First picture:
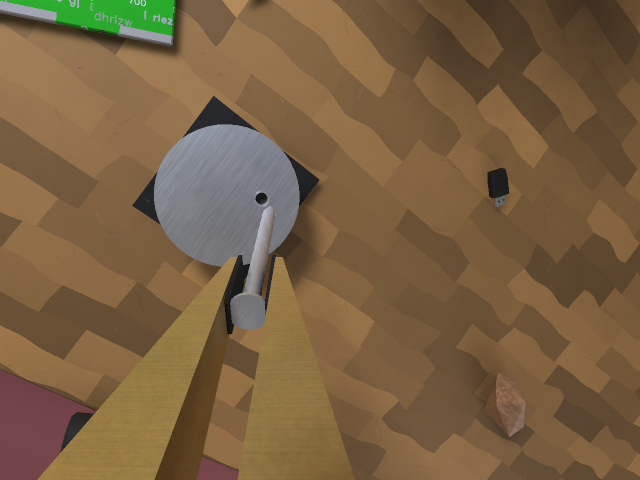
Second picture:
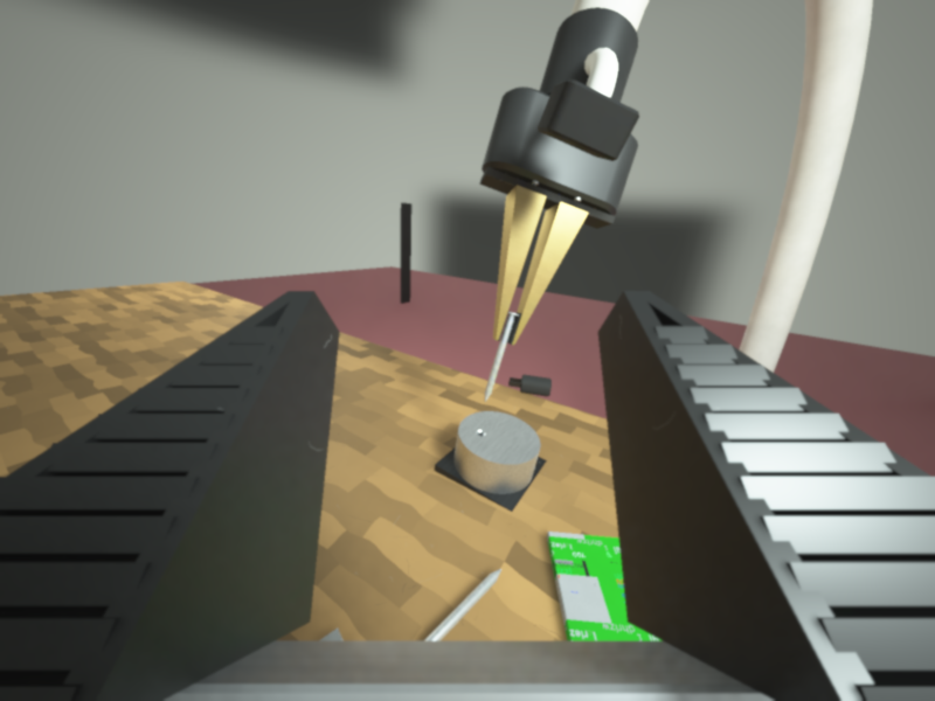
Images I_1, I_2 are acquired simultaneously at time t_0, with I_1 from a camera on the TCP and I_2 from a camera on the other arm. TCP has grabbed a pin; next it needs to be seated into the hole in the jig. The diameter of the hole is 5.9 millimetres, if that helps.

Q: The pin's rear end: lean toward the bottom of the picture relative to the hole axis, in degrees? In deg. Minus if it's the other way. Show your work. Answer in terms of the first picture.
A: Tip at (270, 206)
50 mm back along its center line: (258, 265)
If it were straight, that would be at (285, 226)
The difference has a component of 39.7 px toward the bottom of the picture
At about 3.07 px/mm, that's 39.7 / 3.07 = 12.9 mm
Its rear end leans asin(12.9 / 50) = 15° that way, so its tip points toward the top of the picture
Final answer: +15
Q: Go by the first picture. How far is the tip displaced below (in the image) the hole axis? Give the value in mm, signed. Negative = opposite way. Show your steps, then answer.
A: Tip at (270, 206), hole at (261, 198)
Gap along the axis ≈ 30.8 mm
Pushed straight in, it lands at (264, 199)
Its miss has a component of 0.4 px toward the bottom of the picture
Scale that way ≈ 2.0 px/mm
Offset = 0.4 / 2.0 = 0.2 mm
Final answer: +0.2
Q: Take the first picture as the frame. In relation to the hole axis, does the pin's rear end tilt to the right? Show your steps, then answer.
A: Tip at (270, 206)
50 mm back along its center line: (258, 265)
If it were straight, that would be at (285, 226)
The difference has a component of 26.9 px to the left
At about 3.15 px/mm, that's 26.9 / 3.15 = 8.5 mm
Its rear end leans asin(8.5 / 50) = 10° that way, so its tip points to the right
Final answer: no
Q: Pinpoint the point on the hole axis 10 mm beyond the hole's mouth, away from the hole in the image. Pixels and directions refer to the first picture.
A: (263, 201)
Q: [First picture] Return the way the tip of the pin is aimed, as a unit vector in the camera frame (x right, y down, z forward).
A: [-0.01, -0.43, 0.90]
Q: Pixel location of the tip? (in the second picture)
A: (485, 401)
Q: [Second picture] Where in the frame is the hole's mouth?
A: (480, 433)
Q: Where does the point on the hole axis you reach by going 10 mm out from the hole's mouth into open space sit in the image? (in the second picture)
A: (482, 423)
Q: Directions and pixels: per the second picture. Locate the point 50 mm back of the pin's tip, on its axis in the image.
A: (503, 342)
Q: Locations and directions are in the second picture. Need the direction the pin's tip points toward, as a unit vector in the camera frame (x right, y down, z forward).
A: [-0.29, 0.95, 0.09]
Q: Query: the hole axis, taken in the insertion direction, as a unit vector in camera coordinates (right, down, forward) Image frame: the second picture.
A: [-0.15, 0.92, 0.37]
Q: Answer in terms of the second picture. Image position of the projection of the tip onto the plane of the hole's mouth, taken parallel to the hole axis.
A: (478, 432)
